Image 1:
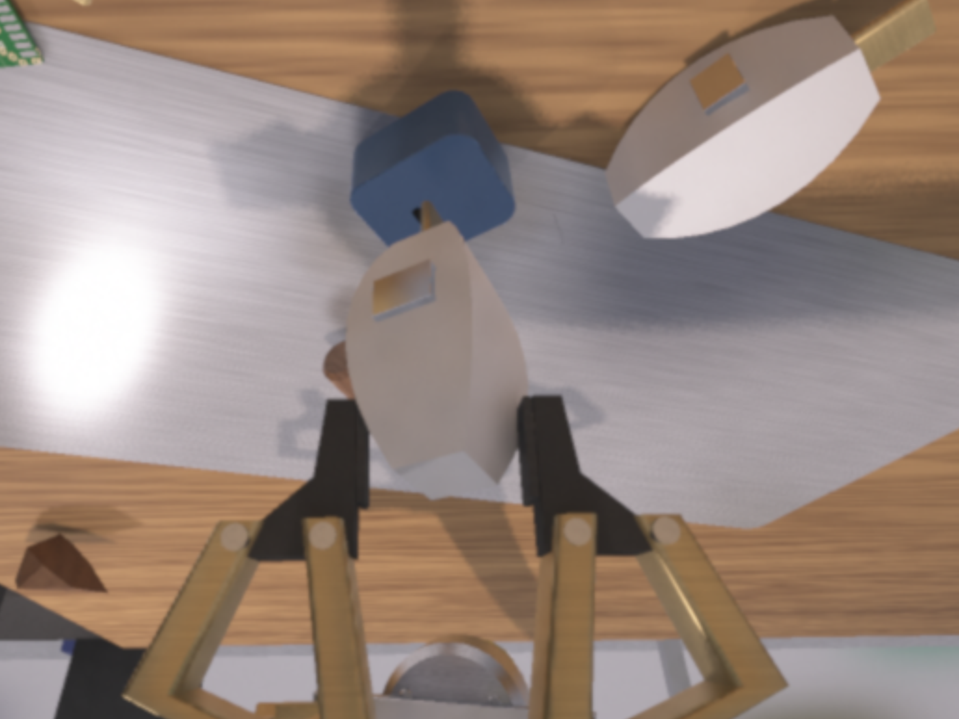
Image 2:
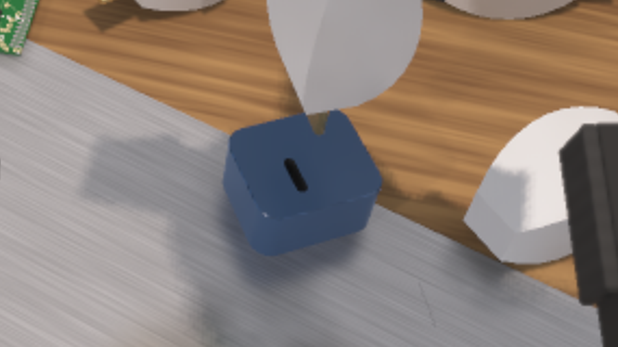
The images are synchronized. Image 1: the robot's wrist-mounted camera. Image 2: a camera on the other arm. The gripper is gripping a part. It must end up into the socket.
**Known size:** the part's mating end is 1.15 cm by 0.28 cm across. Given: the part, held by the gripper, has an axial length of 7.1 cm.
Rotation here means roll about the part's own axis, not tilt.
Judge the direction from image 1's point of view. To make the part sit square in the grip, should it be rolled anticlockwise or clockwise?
Clockwise
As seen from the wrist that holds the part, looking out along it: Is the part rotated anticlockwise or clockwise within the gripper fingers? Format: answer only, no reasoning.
Anticlockwise
